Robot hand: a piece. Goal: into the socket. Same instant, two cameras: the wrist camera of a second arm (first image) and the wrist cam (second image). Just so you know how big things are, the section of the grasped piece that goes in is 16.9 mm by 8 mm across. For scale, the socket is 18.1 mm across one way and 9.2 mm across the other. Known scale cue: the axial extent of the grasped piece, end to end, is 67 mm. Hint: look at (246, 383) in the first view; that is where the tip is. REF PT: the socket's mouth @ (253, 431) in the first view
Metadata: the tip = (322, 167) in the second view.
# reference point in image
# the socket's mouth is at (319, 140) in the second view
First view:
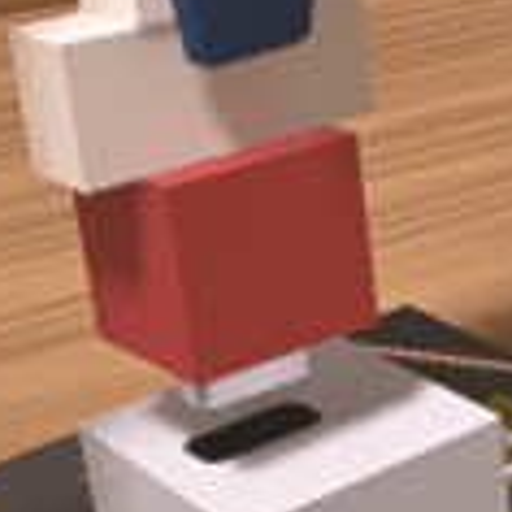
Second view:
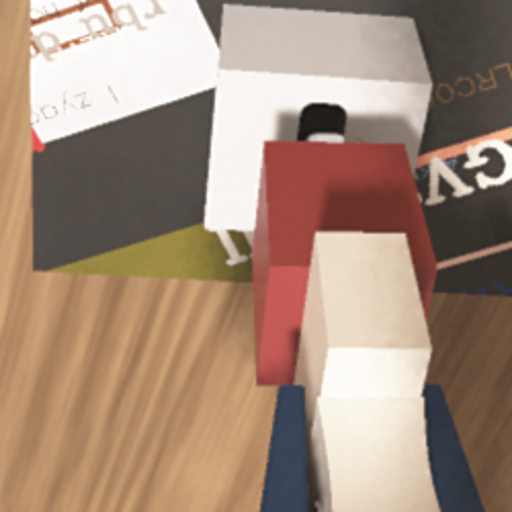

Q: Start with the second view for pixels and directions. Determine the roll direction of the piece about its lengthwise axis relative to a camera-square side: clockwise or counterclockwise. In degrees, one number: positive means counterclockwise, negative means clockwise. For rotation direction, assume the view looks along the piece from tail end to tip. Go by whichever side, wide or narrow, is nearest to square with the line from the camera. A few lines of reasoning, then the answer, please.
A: Across its tip, its midline runs from (302, 166) to (342, 167)
Square to the camera, that would run from (302, 170) to (342, 164)
So it's rolled about 12° clockwise
Answer: -12
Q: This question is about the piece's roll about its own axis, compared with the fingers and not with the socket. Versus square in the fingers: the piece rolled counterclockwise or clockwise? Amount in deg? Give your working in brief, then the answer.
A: Across its tip, its midline runs from (302, 166) to (342, 167)
Square in the fingers, that would run from (302, 168) to (342, 166)
So it's rolled about 6° clockwise
Answer: 6° clockwise
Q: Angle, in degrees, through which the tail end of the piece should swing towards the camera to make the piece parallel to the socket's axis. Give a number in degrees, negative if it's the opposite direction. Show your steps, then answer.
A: If it were straight, the piece would be seen about 43° from end-on
It's seen about 45° from end-on
Its tail end leans 45 - 43 = 2° away from the camera, so its tip points towards the camera
Answer: +2
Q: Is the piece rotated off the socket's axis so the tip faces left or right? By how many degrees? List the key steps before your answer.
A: Tip at (322, 167)
50 mm back along its center line: (360, 453)
If it were straight, that would be at (347, 445)
The difference has a component of 13.0 px right
At about 7.55 px/mm, that's 13.0 / 7.55 = 1.7 mm
Its tail end leans asin(1.7 / 50) = 2° that way, so its tip points left
Answer: 2° left
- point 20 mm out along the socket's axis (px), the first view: (231, 291)
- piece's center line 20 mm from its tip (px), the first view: (224, 236)
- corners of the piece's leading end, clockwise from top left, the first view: (176, 395), (283, 356), (315, 371), (207, 411)
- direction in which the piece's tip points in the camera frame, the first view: [0.06, 0.93, 0.37]
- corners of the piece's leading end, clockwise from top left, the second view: (306, 133), (347, 134), (337, 199), (298, 198)
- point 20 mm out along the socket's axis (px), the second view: (327, 221)
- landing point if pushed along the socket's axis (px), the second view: (319, 140)
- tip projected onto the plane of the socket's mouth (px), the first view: (254, 431)
